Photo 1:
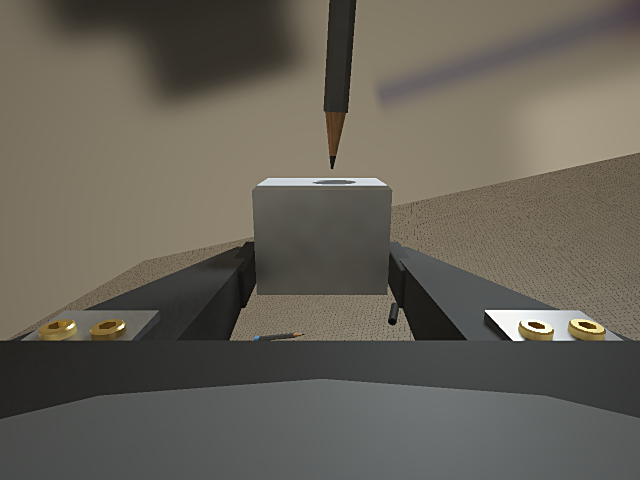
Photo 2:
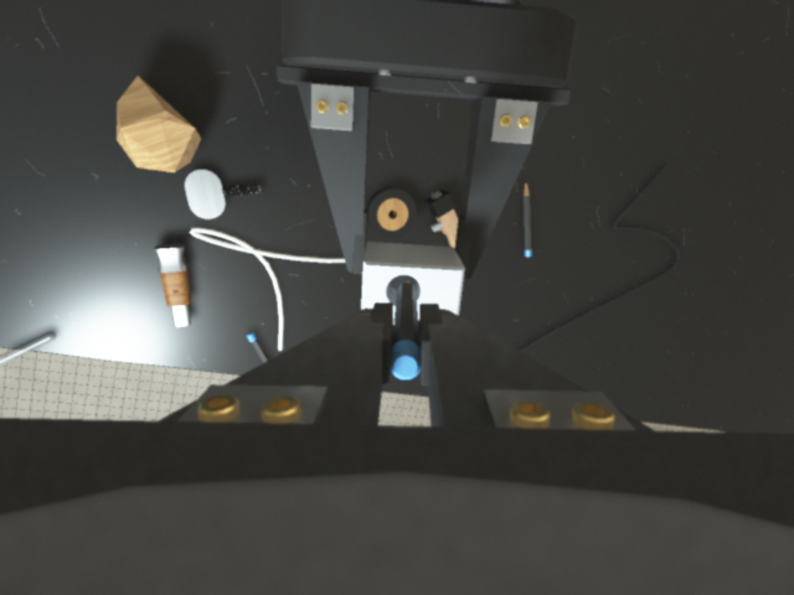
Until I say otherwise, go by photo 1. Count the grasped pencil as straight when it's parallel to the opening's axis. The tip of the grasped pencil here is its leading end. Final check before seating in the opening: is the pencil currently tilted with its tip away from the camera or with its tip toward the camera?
It is tilted with its tip 5° away from the camera.

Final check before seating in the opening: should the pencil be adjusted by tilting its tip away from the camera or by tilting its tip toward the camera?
It should be adjusted by tilting its tip 5° toward the camera.

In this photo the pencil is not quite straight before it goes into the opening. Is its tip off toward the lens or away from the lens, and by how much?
Away from the lens, 5°

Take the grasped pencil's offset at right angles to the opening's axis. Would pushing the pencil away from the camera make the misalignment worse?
No

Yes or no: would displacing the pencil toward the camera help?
No

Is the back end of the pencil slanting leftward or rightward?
It slants rightward.

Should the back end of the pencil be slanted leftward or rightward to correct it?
It should be slanted leftward.

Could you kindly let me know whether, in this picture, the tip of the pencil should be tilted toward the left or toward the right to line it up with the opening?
The tip should be tilted toward the right.
